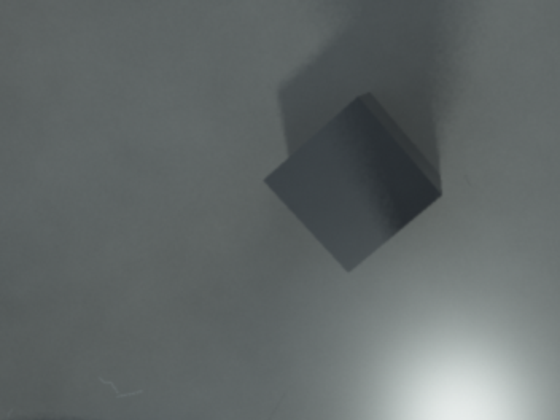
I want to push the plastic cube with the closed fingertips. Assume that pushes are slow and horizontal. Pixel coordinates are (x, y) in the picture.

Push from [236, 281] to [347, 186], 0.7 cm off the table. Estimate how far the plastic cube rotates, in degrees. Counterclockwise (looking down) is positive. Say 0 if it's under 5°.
0
